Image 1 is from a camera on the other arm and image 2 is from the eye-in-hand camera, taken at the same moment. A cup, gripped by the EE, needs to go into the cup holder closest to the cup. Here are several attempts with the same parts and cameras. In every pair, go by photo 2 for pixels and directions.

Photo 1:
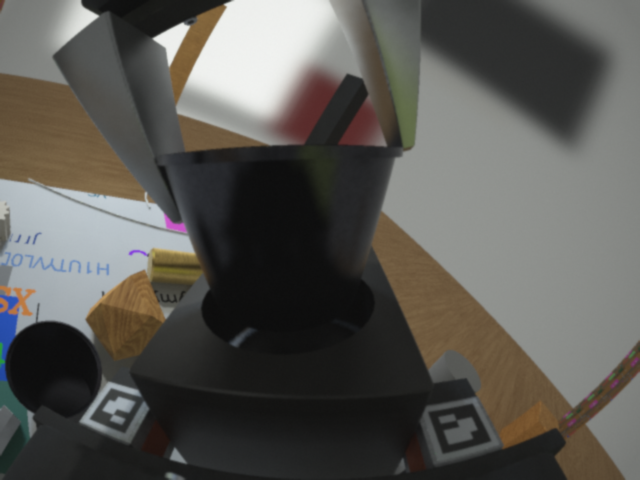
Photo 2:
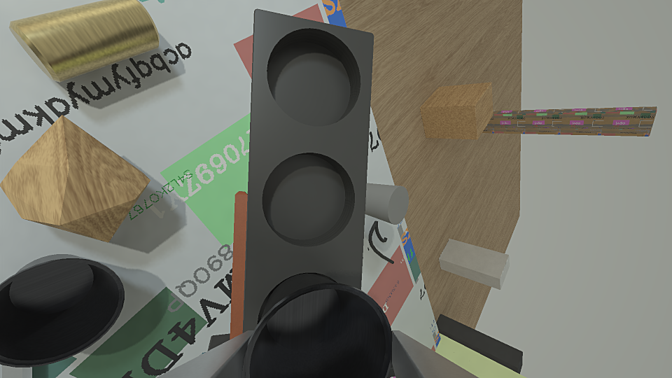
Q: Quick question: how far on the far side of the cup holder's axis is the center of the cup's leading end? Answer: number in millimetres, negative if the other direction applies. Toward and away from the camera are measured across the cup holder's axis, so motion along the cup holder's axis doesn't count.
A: -4

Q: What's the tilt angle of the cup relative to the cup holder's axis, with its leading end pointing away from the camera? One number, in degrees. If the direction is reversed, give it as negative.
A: 0
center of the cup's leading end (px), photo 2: [304, 312]
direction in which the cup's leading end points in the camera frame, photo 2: [-0.29, -0.05, 0.96]

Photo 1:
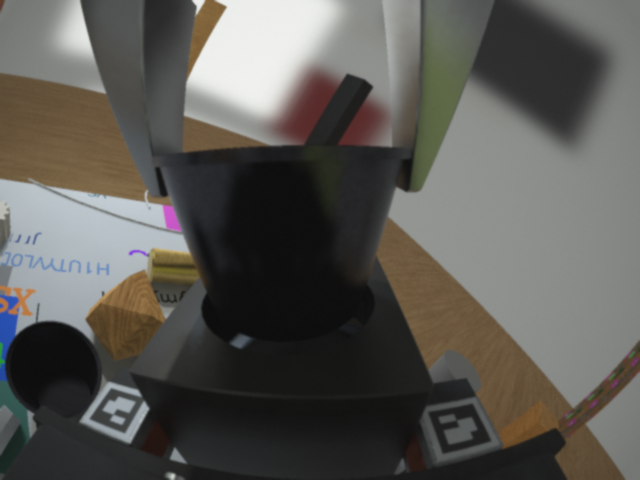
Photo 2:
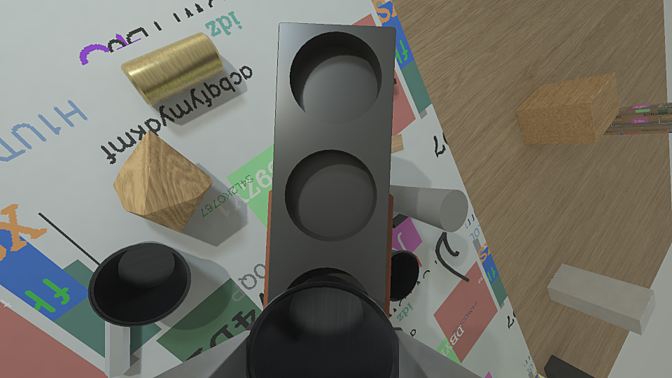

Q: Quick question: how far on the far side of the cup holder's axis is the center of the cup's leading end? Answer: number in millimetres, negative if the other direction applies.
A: 0

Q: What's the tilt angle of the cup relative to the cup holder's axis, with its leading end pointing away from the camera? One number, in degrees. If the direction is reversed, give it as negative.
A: 0
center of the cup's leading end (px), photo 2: [326, 313]
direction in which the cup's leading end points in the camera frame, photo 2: [0.00, 0.00, 1.00]
